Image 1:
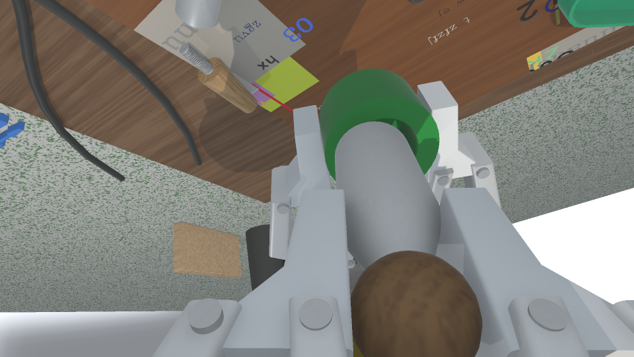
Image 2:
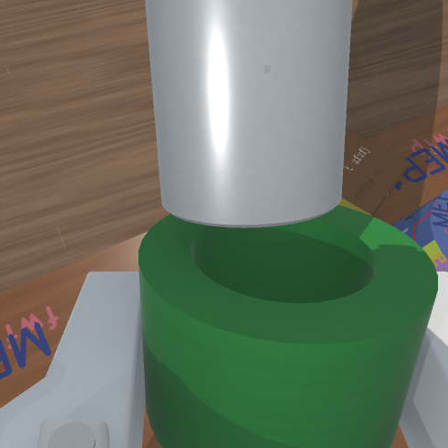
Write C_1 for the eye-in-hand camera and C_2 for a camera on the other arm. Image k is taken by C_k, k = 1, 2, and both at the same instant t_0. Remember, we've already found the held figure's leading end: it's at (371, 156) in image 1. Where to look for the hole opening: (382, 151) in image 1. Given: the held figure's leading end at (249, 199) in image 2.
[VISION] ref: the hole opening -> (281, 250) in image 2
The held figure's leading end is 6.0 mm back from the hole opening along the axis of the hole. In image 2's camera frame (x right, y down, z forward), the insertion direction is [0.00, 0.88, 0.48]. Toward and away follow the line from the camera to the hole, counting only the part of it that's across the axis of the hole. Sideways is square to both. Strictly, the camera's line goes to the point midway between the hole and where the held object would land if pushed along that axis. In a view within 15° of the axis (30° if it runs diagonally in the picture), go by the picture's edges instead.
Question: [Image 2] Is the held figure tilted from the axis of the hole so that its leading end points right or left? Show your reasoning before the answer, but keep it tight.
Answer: Leading end at (249, 199)
20 mm back along its center line: (246, 33)
If it were straight, that would be at (260, 33)
The difference has a component of 14.9 px left
At about 8.89 px/mm, that's 14.9 / 8.89 = 1.7 mm
Its tail end leans asin(1.7 / 20) = 5° that way, so its leading end points right
So: right

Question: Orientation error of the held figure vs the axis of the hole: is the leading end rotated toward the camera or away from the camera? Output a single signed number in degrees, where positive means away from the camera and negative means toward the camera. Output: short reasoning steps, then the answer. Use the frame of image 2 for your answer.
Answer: If it were straight, the held figure would be seen about 67° from end-on
It's seen about 74° from end-on
Its tail end leans 74 - 67 = 7° away from the camera, so its leading end points toward the camera
So: -7

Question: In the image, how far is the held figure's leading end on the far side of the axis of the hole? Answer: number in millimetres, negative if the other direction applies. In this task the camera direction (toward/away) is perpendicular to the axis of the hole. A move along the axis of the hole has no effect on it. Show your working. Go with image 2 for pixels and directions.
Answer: Image 2: leading end at (249, 199), hole at (281, 250)
Image 1: leading end at (371, 156), hole at (382, 151)
Let g be the gap along the axis, d the offset away from image 2's camera, and s the offset to the right in image 2
s ≈ -4.7 mm
In image 2 it looks 6.1 mm out along the axis: 0.88 g + 0.48 d + 0.02 s = 6.1
In image 1 it looks 0.2 mm out along the axis: 0.56 g - 0.76 d + 0.34 s = 0.2
Solving: g = 5.9 mm, d = 2.0 mm
So: 2.0
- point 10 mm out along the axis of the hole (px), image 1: (388, 168)
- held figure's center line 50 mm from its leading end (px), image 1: (401, 271)
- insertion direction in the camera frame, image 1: [-0.06, -0.58, 0.81]
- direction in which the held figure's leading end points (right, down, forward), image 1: [0.02, -0.48, 0.88]
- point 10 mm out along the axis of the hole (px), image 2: (289, 178)
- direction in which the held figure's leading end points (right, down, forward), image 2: [0.06, 0.93, 0.36]
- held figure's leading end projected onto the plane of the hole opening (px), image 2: (246, 240)
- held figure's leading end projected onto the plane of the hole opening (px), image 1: (368, 146)

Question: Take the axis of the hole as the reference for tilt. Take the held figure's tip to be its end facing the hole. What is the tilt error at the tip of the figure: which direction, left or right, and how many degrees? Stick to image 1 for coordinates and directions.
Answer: Right, 2°
